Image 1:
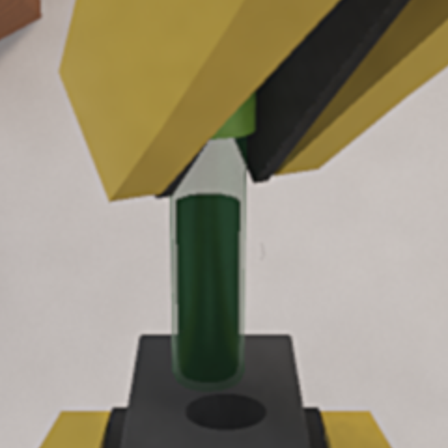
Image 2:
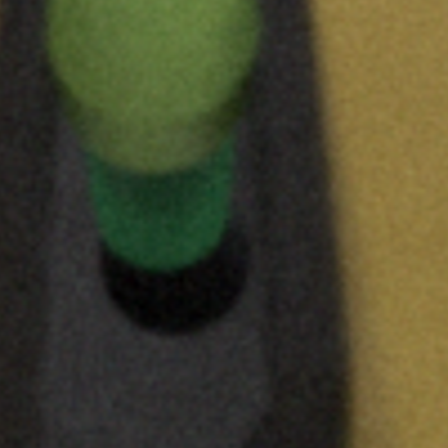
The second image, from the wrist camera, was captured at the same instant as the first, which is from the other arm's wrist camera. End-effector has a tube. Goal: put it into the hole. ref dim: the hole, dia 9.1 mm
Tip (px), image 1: (208, 377)
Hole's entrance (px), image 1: (225, 411)
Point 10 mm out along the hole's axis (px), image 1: (226, 328)
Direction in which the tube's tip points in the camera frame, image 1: [0.00, 0.92, 0.40]
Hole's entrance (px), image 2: (174, 258)
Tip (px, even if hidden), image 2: (161, 202)
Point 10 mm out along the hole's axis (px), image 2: (175, 217)
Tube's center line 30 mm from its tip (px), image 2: (154, 61)
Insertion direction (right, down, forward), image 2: [-0.01, 0.44, 0.90]
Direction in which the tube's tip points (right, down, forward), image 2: [0.00, 0.42, 0.91]
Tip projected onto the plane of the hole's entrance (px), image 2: (161, 216)
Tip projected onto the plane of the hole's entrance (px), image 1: (208, 404)

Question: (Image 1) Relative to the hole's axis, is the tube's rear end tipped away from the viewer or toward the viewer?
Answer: Toward

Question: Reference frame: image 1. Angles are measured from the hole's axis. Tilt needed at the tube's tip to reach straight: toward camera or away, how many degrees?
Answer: Toward, 2°

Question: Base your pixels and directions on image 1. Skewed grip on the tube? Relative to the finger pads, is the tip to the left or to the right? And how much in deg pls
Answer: Right, 1°

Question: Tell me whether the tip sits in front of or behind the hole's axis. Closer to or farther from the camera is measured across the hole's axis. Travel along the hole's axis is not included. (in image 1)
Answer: Behind

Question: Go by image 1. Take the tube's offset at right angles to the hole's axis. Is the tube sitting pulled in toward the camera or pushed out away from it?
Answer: Pushed out away from the camera, 1.7 mm.

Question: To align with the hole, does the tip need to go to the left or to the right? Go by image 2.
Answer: Right
